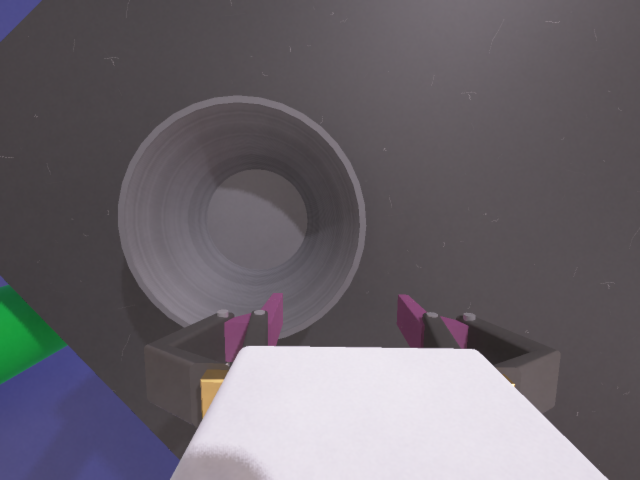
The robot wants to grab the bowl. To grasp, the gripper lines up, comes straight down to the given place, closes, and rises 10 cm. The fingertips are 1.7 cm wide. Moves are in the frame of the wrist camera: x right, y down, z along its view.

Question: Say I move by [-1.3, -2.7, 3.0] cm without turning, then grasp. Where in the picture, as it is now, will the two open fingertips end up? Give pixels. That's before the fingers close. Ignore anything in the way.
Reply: [267, 254] and [364, 256]

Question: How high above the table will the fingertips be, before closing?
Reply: 2.8 cm

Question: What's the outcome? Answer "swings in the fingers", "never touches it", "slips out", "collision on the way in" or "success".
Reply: swings in the fingers

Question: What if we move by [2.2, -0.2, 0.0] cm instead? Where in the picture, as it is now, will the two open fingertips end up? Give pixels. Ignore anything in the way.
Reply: [324, 304] and [438, 306]

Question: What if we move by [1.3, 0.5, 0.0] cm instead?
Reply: [307, 317] and [421, 318]

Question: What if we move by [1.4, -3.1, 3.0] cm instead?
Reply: [311, 248] and [408, 249]

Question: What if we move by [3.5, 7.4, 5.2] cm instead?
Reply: [343, 399] and [430, 401]

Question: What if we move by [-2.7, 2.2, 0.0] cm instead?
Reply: [231, 350] and [345, 352]

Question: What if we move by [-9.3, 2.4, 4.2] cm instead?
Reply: [148, 331] and [239, 332]
